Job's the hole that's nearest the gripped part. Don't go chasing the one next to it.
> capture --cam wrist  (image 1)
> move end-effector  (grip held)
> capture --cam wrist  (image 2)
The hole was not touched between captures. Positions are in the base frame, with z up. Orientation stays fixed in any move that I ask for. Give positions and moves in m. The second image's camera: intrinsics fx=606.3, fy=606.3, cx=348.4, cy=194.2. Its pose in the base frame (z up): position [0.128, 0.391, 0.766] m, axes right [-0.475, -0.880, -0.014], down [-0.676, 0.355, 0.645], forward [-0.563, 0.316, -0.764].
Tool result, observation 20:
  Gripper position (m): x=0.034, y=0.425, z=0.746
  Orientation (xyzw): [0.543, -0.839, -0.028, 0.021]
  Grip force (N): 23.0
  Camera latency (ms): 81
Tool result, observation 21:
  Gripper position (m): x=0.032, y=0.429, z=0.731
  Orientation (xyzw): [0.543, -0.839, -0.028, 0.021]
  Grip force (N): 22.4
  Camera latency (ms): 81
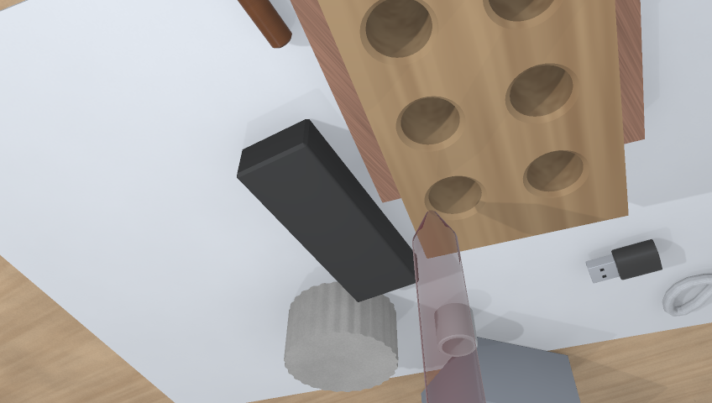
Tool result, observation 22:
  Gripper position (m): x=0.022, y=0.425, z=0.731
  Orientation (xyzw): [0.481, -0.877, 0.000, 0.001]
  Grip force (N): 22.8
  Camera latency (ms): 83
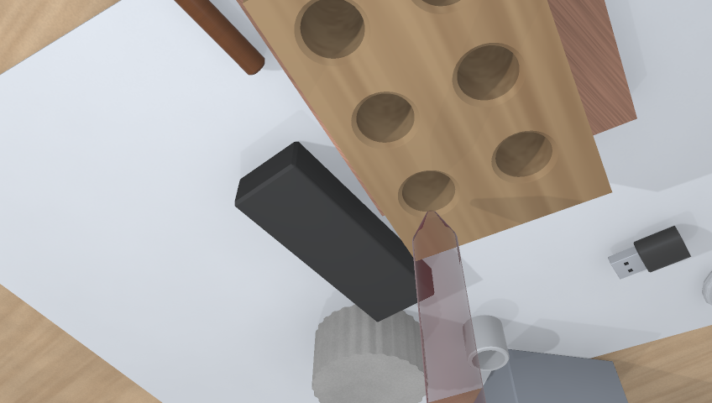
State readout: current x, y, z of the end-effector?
x=0.022, y=0.425, z=0.731
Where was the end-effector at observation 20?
x=0.034, y=0.425, z=0.746
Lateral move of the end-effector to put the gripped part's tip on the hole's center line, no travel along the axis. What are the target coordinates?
x=0.022, y=0.425, z=0.731
